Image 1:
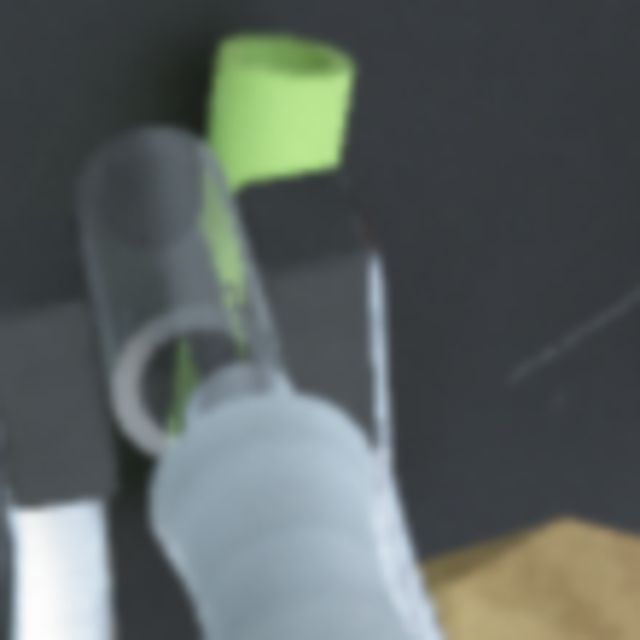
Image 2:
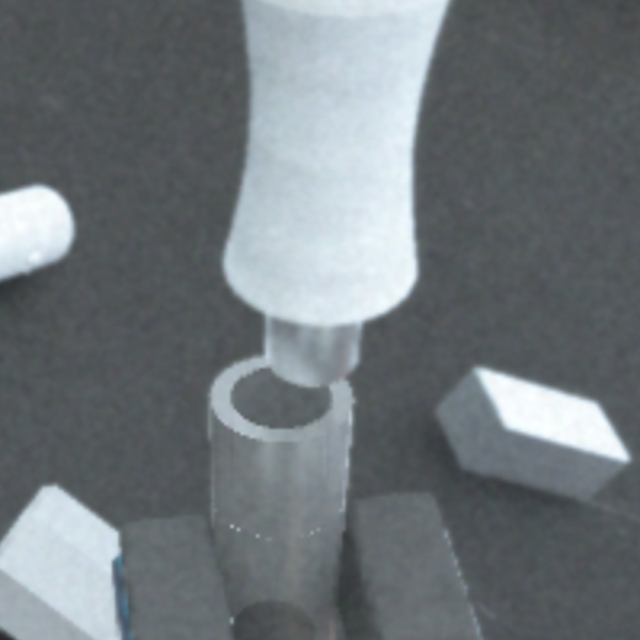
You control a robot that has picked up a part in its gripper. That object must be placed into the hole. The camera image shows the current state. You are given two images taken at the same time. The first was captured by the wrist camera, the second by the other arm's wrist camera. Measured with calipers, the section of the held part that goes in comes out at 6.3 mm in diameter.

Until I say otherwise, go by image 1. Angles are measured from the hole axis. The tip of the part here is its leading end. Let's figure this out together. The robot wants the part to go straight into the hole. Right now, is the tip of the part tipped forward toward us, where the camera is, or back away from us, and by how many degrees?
Forward toward us, 4 degrees.
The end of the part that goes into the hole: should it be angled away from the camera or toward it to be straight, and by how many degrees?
Away from the camera, 4°
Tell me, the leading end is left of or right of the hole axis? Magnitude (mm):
1.9 mm right
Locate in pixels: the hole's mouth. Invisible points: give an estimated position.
(198, 384)
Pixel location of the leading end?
(239, 410)
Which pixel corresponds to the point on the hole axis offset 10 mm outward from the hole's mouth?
(221, 473)
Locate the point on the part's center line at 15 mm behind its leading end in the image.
(283, 565)
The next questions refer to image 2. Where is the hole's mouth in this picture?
(281, 396)
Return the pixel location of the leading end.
(310, 357)
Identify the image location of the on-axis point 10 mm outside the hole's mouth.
(285, 278)
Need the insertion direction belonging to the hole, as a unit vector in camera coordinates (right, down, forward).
[0.07, 0.73, 0.68]
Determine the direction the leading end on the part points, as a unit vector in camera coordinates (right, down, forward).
[0.05, 0.69, 0.73]
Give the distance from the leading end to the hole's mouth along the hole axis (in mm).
3.3
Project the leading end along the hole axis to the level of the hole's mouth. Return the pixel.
(308, 395)
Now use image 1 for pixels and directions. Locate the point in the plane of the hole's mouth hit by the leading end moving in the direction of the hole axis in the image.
(232, 381)
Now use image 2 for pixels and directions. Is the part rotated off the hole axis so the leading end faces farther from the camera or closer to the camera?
Farther
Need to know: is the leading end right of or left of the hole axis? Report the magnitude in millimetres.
1.9 mm right
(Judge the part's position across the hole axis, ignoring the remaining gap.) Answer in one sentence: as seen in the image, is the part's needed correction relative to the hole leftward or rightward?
Its needed correction is leftward.
